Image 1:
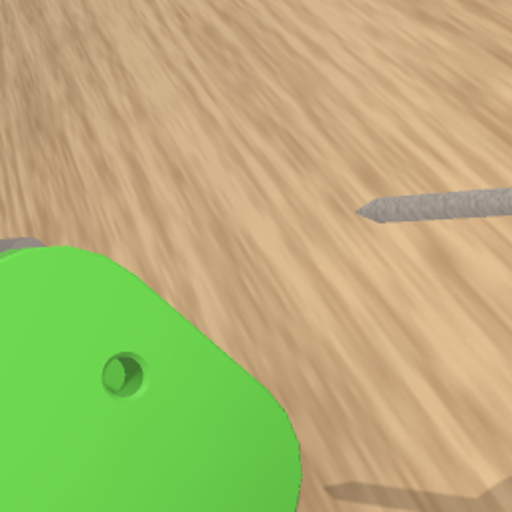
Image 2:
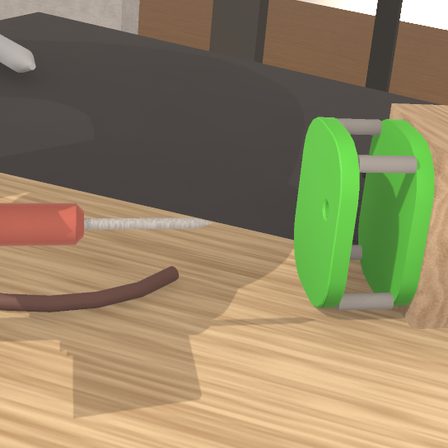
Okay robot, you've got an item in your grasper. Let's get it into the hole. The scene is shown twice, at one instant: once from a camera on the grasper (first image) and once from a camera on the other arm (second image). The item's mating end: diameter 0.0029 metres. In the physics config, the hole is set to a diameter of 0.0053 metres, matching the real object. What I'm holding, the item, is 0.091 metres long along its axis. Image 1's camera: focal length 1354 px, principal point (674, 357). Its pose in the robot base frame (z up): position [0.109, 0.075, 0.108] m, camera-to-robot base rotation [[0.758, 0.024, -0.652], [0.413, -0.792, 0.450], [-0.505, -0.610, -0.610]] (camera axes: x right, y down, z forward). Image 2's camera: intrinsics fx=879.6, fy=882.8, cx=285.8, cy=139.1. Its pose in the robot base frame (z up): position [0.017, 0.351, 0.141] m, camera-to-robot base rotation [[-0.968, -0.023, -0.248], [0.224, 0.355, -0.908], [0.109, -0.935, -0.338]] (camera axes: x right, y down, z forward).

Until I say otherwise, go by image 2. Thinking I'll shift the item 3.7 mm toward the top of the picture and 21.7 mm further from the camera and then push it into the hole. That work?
Yes. It's already straight, so go ahead.
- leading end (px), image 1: (356, 211)
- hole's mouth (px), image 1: (126, 376)
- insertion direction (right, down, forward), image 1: [-0.76, -0.02, 0.65]
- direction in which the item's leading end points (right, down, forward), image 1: [-0.76, -0.03, 0.65]
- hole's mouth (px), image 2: (325, 209)
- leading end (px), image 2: (211, 223)
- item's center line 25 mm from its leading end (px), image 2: (115, 223)
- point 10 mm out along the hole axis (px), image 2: (293, 209)
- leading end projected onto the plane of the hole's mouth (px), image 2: (348, 223)
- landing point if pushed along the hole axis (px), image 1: (186, 224)
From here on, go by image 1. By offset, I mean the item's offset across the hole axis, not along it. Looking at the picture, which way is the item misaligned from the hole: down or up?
Up
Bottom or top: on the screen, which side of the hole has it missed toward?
top
